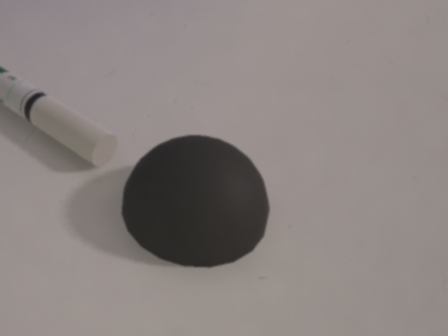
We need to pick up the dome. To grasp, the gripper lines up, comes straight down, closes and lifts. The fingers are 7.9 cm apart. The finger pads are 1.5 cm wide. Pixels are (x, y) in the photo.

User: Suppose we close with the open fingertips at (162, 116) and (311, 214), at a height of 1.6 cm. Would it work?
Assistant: No
